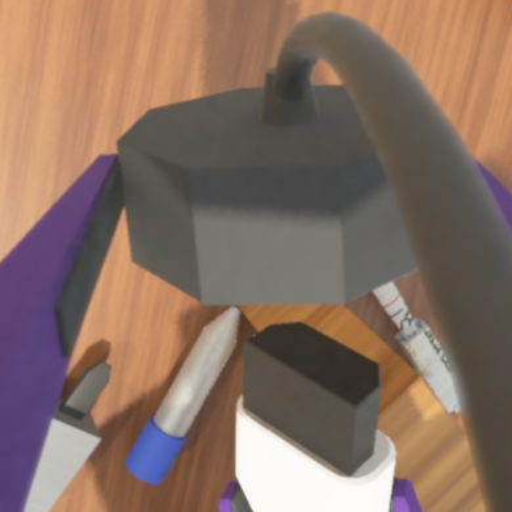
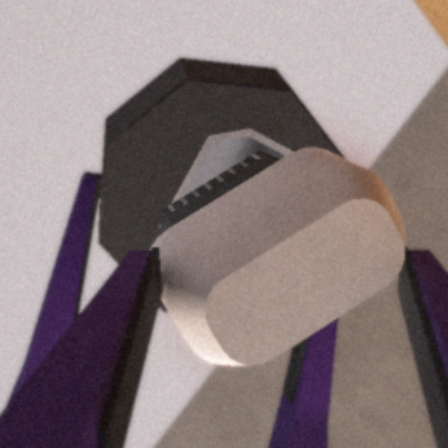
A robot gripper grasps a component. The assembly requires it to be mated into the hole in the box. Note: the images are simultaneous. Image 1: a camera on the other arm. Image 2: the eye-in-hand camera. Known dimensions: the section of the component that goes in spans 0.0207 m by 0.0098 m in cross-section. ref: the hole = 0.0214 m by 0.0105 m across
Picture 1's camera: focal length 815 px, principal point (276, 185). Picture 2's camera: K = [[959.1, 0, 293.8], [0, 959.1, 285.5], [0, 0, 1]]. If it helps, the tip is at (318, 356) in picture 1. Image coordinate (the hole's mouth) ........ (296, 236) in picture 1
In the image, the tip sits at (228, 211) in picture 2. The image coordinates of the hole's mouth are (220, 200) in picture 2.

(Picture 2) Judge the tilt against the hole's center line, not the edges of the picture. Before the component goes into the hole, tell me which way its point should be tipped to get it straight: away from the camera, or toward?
Toward
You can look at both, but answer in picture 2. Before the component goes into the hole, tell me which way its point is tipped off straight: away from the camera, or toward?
Away
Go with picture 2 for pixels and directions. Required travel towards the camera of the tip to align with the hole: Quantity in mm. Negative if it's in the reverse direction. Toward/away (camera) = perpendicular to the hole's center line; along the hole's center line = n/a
-5.7
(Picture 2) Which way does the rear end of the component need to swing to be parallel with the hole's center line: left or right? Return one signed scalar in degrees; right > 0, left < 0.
-8.6
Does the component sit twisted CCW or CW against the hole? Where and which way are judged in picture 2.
It sits twisted 32.4° CW.
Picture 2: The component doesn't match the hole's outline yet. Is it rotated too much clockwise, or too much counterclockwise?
It's rotated too much clockwise.
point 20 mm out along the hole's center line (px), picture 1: (303, 369)
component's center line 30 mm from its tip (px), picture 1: (308, 502)
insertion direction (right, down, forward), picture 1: [-0.06, -0.94, -0.33]
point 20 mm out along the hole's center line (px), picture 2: (235, 248)
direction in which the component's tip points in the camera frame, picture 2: [-0.29, -0.28, 0.92]
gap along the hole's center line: 21.3 mm
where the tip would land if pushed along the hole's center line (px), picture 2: (213, 164)
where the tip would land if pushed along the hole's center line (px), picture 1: (312, 220)
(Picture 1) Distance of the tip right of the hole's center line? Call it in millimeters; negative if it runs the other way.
2.2
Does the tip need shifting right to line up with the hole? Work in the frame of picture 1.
no
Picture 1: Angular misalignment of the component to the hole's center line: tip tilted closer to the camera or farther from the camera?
closer
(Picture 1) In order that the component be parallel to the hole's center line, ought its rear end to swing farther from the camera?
no
